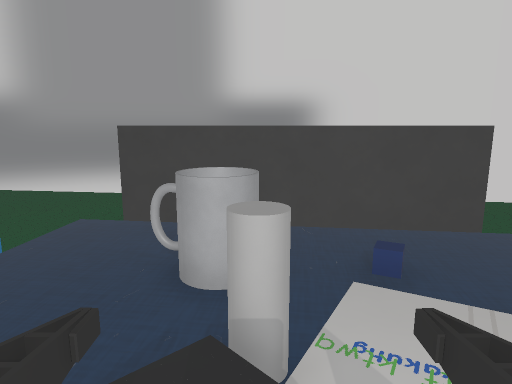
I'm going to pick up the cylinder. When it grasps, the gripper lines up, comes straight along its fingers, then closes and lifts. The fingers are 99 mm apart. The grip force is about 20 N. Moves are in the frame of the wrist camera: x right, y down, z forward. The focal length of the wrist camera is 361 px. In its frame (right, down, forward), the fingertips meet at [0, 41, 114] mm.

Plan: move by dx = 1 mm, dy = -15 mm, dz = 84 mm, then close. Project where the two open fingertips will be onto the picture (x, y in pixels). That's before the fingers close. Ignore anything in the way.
[168, 238] and [348, 238]

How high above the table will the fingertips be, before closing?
95 mm

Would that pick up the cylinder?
No.
